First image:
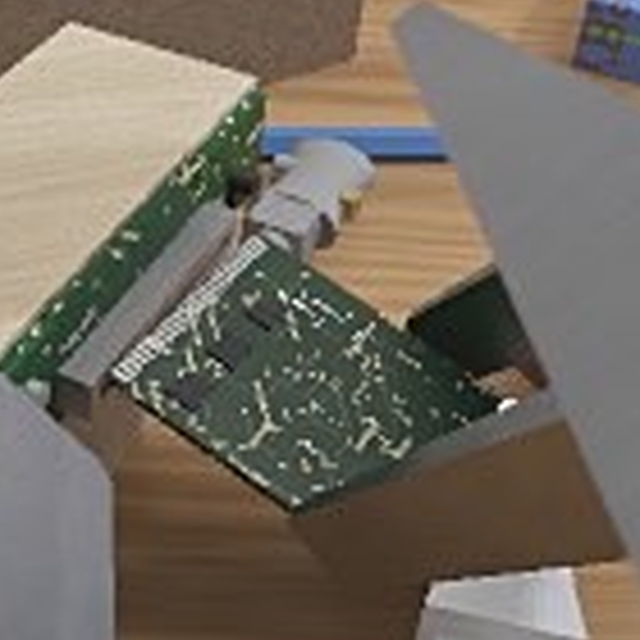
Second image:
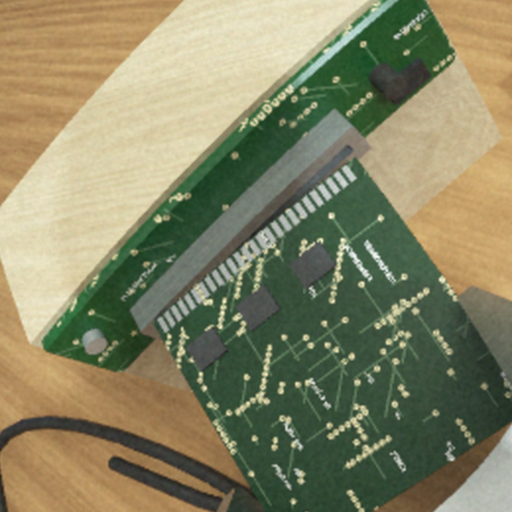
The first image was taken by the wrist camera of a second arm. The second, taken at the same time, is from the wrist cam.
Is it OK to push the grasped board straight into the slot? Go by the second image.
No. Tilt the grasped board's rear end 16° toward the camera, pivoting on its leading end. Shift the grasped board 0.9 mm right and 3.4 mm away from the camera. Then slide it straight in.
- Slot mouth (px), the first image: [170, 309]
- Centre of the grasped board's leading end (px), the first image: [185, 300]
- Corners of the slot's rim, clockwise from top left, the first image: [231, 230], [230, 241], [99, 401], [100, 389]
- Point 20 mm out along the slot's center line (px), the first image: [266, 344]
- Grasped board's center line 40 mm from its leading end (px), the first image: [362, 422]
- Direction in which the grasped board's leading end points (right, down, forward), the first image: [-0.80, -0.56, 0.22]
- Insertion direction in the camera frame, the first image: [-0.89, -0.32, 0.32]
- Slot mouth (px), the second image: [252, 239]
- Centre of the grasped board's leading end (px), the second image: [248, 241]
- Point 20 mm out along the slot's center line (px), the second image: [297, 304]
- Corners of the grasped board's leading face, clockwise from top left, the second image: [154, 319], [351, 158], [354, 160], [158, 320]
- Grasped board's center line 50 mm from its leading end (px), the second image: [384, 450]
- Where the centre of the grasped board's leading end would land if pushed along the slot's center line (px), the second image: [242, 233]
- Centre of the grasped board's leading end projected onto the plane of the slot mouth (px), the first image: [171, 295]
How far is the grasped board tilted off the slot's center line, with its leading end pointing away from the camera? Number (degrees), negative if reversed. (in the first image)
-6
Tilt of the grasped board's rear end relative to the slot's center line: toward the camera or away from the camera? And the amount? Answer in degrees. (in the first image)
Away, 6°
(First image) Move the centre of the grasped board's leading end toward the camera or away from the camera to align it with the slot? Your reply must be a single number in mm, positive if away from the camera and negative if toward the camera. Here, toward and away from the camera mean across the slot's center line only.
2.3
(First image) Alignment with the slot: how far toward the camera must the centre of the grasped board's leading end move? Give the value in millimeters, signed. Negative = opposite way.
-2.3
